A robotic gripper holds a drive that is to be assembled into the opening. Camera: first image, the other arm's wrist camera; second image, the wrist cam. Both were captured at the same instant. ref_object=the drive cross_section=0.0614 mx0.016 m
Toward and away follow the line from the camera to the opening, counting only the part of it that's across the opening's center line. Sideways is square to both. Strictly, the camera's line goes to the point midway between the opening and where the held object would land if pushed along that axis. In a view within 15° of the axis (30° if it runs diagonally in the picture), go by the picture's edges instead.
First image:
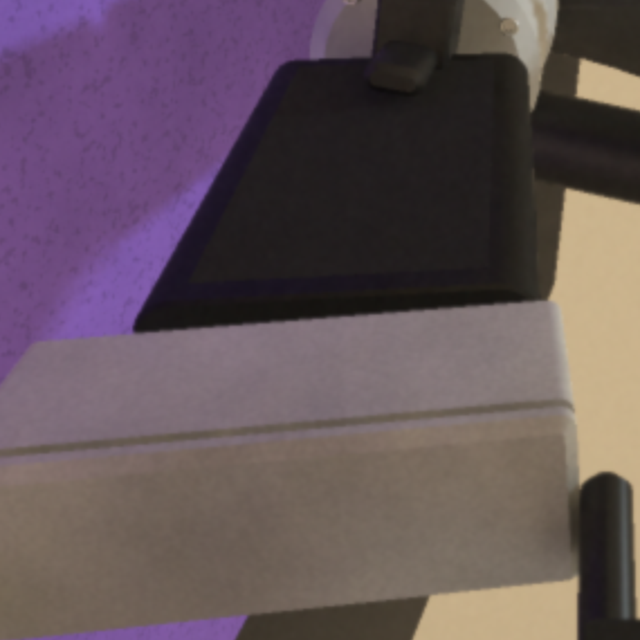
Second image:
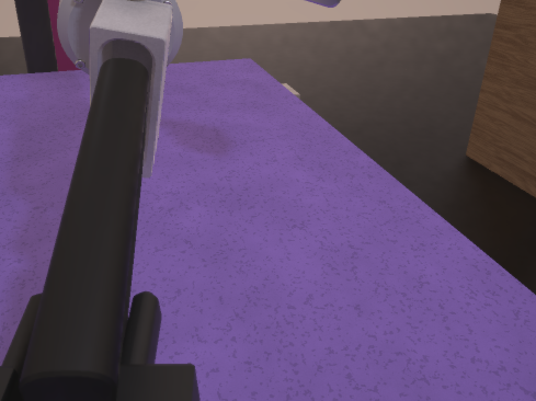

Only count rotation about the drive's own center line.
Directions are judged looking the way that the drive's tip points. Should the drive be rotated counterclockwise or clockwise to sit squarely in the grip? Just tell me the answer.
Counterclockwise
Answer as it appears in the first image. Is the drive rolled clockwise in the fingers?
No
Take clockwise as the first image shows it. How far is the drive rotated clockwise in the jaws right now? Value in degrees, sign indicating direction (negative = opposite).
-12
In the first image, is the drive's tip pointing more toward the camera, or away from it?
Toward
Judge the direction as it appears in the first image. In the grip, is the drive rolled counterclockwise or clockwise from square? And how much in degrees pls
12° counterclockwise
